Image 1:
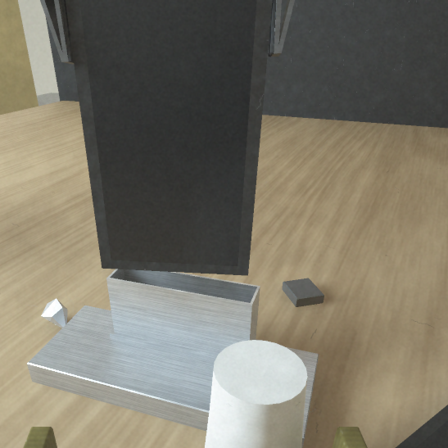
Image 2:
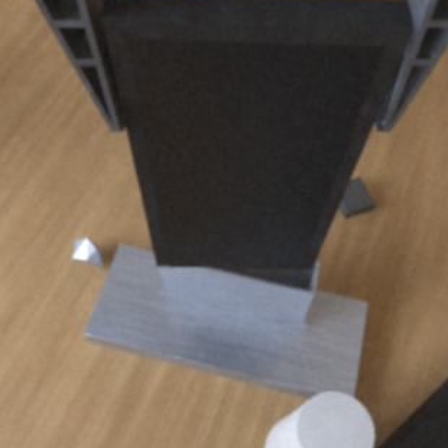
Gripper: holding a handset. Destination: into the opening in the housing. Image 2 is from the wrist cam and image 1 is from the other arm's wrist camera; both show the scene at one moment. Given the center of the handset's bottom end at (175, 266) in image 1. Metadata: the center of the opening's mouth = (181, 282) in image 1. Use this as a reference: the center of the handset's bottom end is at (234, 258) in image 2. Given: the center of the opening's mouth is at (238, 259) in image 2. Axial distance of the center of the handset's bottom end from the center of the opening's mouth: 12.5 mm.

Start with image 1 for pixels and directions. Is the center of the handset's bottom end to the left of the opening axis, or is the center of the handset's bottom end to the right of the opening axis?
left

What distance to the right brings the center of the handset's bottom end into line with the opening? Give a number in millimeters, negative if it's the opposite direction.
2.9

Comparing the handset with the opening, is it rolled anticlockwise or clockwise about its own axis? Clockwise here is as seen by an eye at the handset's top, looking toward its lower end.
anticlockwise

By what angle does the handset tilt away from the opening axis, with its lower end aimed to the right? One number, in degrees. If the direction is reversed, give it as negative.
-1

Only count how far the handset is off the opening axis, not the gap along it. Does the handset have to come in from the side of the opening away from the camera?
No

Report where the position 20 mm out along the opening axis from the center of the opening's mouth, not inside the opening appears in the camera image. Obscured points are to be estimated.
(180, 247)

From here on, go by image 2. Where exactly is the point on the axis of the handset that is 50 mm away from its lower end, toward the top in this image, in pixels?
(241, 194)

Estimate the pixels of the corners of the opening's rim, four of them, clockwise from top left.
(168, 229), (317, 263), (312, 291), (159, 255)

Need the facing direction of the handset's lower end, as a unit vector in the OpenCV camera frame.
[-0.04, 0.41, 0.91]

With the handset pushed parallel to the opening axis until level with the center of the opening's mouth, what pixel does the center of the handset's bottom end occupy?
(234, 270)

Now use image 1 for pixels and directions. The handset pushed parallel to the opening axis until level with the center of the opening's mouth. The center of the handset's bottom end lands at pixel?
(176, 288)
